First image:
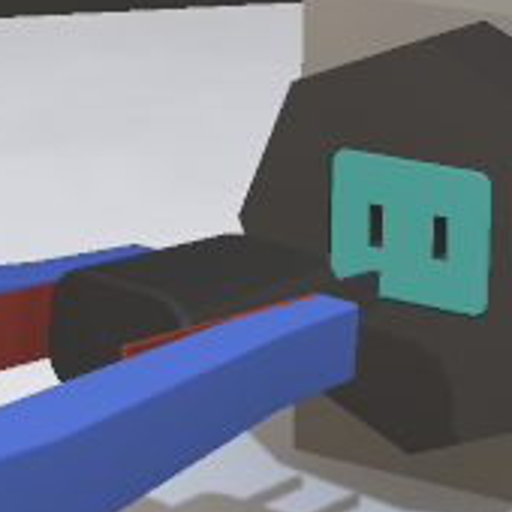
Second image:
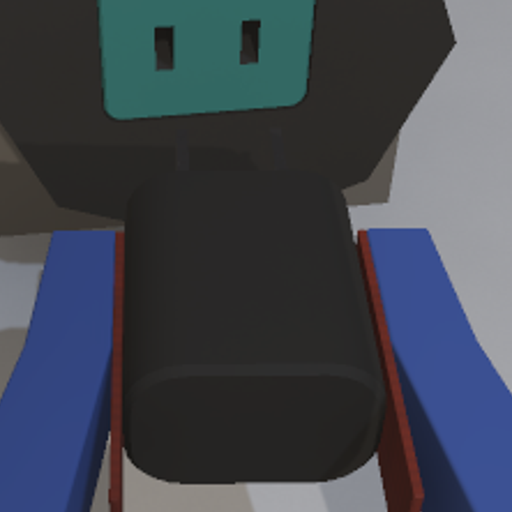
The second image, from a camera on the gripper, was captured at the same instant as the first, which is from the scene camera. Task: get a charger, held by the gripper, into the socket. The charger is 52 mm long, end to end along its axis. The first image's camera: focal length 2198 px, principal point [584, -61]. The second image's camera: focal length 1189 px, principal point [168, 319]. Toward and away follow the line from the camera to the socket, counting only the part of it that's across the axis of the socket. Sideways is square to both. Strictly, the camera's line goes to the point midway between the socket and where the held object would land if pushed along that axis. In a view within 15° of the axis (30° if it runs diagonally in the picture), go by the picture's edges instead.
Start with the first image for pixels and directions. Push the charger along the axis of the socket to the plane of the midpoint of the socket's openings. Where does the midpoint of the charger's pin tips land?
[407, 252]
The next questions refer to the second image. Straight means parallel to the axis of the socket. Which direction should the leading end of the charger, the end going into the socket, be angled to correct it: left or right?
left
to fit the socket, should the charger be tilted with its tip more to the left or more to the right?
left
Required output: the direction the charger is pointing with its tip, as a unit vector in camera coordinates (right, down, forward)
[-0.02, -0.68, 0.73]
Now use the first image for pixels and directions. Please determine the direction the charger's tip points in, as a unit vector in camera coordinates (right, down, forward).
[0.53, -0.04, 0.84]
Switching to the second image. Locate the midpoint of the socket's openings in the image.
[207, 45]
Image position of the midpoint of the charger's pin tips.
[227, 146]
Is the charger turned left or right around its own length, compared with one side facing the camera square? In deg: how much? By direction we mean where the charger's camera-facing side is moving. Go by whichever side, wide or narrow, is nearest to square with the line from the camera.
Right, 7°
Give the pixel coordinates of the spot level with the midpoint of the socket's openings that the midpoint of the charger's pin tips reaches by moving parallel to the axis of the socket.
[207, 65]
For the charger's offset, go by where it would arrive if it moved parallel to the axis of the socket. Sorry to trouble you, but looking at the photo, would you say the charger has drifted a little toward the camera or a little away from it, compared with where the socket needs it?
away
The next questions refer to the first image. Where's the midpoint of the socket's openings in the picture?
[407, 232]
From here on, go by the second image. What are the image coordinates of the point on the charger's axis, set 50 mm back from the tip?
[252, 415]
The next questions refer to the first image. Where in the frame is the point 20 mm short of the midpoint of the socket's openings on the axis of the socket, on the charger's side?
[343, 261]
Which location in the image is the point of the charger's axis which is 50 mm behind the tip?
[126, 341]
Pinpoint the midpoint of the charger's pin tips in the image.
[345, 281]
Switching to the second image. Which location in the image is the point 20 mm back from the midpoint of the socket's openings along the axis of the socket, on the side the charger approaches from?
[228, 129]
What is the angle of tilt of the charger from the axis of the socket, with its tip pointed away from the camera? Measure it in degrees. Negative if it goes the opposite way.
5
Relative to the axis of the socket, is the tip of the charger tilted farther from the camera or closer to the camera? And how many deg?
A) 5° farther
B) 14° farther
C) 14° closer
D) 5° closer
A
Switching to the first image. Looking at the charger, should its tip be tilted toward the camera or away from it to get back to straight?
away
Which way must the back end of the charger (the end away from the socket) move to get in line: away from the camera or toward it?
Toward it
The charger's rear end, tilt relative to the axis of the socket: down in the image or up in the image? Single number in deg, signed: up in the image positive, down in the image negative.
6
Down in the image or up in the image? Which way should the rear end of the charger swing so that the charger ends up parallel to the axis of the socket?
Down
